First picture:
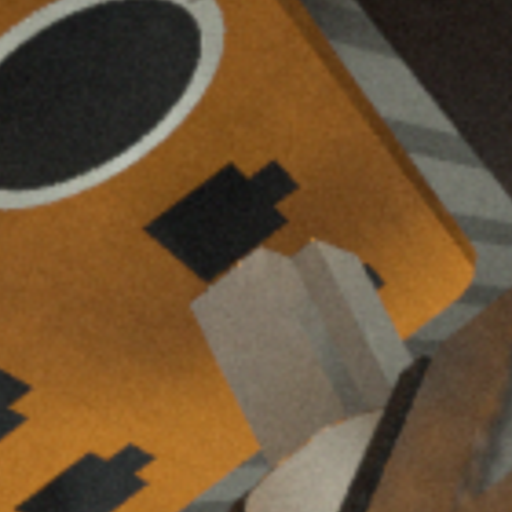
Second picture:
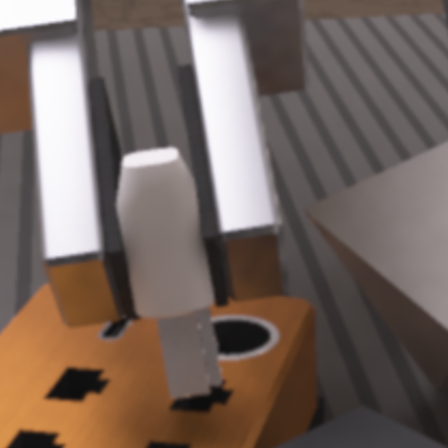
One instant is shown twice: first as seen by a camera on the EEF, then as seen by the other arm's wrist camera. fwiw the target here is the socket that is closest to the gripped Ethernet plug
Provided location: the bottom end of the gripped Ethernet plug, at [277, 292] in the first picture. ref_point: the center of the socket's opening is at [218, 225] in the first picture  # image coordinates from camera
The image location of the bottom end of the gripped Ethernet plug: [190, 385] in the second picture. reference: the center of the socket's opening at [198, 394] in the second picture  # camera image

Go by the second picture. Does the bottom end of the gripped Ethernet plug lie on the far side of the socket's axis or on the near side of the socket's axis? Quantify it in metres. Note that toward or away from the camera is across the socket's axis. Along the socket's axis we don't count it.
0.0043 m to the near side
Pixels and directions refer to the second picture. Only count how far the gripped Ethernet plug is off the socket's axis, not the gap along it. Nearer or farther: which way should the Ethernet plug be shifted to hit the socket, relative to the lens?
Farther
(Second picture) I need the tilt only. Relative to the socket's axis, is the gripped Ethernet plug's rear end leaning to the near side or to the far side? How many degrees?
9° to the far side
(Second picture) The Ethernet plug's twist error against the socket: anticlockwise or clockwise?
The twist error is anticlockwise.
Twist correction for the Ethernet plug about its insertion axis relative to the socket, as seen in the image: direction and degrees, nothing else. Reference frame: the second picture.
clockwise 17°
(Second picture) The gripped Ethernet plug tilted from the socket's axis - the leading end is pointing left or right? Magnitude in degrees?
6° right
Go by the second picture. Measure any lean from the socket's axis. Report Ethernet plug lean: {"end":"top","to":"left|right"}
{"end":"top","to":"left"}
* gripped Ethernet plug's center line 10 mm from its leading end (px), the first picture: [336, 409]
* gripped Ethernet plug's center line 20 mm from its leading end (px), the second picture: [170, 273]
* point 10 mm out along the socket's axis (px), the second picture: [195, 343]
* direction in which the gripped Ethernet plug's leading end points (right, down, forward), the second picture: [0.12, 0.94, 0.32]
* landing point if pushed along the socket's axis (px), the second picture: [191, 407]
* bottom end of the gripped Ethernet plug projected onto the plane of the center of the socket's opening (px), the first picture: [241, 245]
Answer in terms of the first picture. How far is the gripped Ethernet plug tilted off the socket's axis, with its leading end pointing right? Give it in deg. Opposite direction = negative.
+9
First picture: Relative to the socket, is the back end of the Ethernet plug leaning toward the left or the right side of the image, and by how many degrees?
Toward the left side, 9 degrees
